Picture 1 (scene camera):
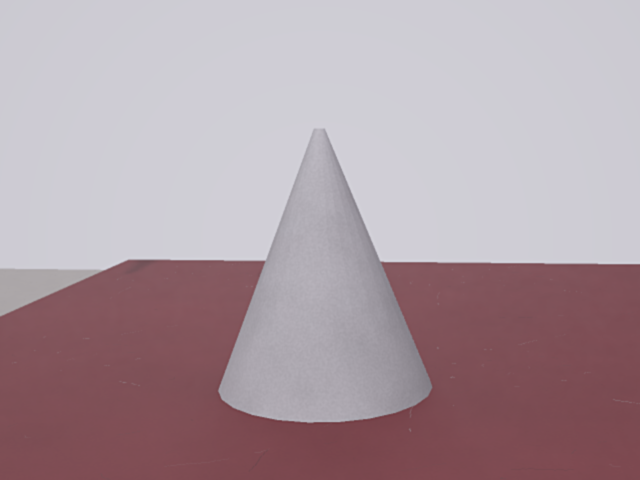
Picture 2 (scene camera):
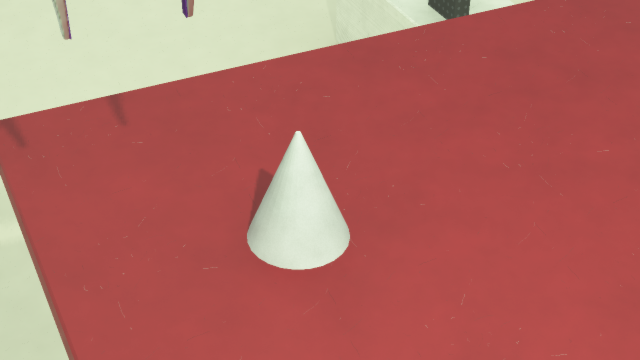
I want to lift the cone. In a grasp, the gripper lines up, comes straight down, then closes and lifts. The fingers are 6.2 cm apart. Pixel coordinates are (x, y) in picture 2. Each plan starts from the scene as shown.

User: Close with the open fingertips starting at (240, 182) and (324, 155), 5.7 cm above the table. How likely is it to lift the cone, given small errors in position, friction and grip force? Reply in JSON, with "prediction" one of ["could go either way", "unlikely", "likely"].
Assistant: {"prediction": "likely"}

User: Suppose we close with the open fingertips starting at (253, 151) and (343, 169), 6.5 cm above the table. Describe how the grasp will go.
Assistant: It's held firmly, and lifts cleanly.

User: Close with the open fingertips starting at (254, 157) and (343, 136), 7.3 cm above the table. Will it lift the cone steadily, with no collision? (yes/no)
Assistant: yes

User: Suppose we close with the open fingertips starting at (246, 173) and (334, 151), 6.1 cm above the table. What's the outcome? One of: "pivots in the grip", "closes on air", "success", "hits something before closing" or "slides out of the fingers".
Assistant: success

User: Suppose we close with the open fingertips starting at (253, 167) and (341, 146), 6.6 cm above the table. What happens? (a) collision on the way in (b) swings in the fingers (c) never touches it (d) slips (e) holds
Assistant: e

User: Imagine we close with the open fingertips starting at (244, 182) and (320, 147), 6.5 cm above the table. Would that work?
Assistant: Yes.
